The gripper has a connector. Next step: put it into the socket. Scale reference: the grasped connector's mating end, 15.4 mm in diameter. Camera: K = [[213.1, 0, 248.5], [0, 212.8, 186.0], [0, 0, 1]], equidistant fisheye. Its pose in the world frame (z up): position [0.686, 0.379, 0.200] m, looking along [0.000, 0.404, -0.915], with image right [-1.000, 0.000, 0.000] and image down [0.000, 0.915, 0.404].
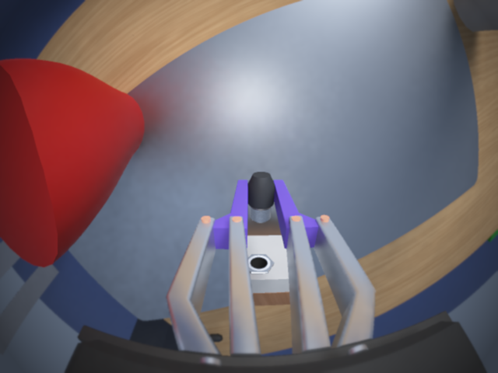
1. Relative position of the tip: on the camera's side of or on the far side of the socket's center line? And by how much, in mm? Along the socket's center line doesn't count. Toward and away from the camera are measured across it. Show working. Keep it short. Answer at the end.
Tip at (260, 219), socket at (258, 262)
Gap along the axis ≈ 44.8 mm
Pushed straight in, it lands at (258, 261)
Its miss has a component of 0.9 px away from the camera
Scale that way ≈ 0.79 px/mm
Offset = 0.9 / 0.79 = 1.1 mm
Final answer: Far side, 1.1 mm
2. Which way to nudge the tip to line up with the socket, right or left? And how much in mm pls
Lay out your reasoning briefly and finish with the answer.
Tip at (260, 219), socket at (258, 262)
Gap along the axis ≈ 44.8 mm
Pushed straight in, it lands at (258, 261)
Its miss has a component of 0.2 px left
Scale that way ≈ 1.16 px/mm
Offset = 0.2 / 1.16 = 0.2 mm
Final answer: Right, 0.2 mm
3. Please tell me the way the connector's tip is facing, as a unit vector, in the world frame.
[0.00, 1.00, 0.00]
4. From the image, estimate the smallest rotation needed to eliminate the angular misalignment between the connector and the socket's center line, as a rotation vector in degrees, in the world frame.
[0, 0, 0]
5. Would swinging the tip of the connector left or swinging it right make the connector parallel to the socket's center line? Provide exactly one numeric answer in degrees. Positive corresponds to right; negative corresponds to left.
0
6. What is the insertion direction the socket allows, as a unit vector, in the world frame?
[0.00, 1.00, 0.00]
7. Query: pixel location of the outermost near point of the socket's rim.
(258, 269)
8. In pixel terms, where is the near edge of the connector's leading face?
(260, 222)
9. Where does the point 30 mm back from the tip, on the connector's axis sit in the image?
(261, 182)
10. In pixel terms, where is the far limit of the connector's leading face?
(260, 215)
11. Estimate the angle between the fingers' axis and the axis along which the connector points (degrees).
90°
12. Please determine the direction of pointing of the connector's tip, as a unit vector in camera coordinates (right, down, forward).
[0.00, 0.91, 0.40]
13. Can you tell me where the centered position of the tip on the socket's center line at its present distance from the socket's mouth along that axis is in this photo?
(260, 219)
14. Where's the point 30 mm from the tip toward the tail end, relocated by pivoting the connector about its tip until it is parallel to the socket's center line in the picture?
(261, 182)
